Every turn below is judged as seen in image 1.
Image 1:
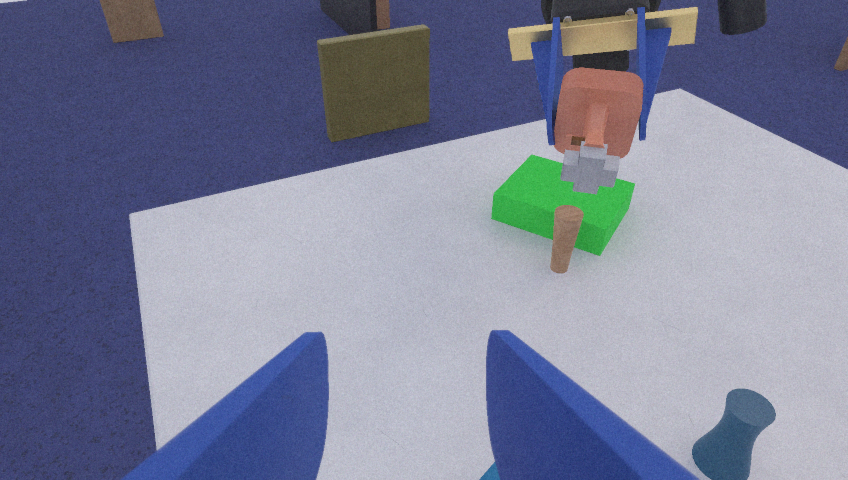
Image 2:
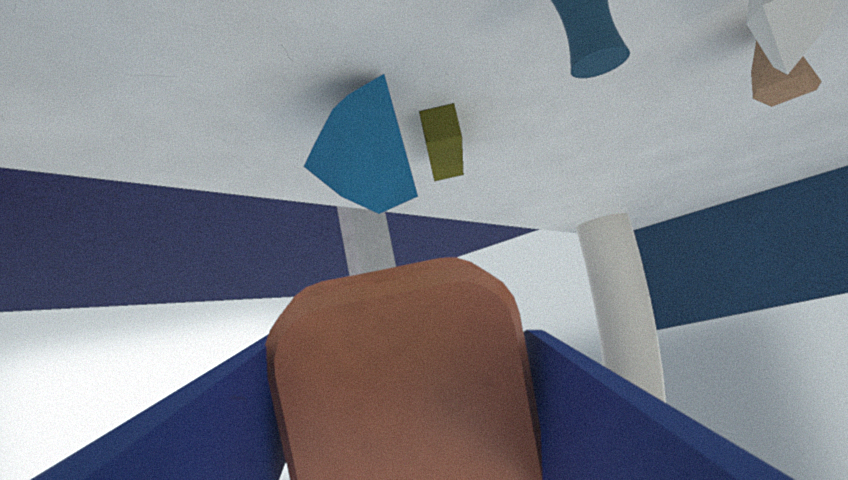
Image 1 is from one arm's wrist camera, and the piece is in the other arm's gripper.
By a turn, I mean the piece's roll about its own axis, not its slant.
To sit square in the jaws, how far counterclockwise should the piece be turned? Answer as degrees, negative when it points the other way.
11
